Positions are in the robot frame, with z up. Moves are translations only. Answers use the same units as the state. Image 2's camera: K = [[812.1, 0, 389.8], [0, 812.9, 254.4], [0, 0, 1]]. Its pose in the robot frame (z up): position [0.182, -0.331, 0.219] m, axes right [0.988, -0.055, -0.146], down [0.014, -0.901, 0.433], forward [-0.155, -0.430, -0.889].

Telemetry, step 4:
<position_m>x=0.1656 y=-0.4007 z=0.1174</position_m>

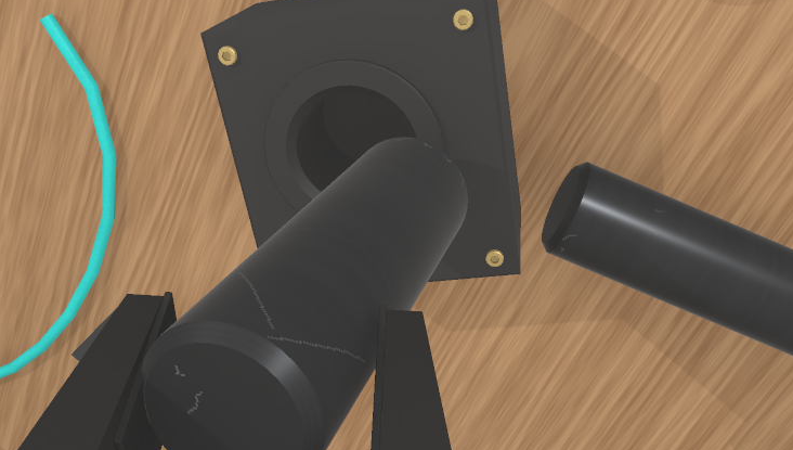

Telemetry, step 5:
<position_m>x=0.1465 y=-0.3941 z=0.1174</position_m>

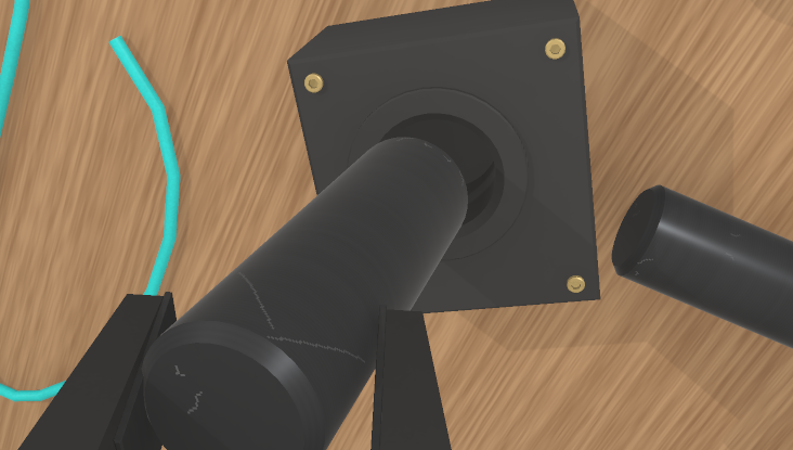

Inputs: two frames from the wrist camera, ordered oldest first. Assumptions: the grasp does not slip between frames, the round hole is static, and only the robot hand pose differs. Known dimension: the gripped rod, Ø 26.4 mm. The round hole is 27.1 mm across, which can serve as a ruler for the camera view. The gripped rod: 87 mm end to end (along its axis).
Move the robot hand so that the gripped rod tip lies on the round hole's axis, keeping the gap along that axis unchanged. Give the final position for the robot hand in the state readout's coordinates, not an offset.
x=0.1512 y=-0.3942 z=0.1174
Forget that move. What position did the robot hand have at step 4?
x=0.1656 y=-0.4007 z=0.1174
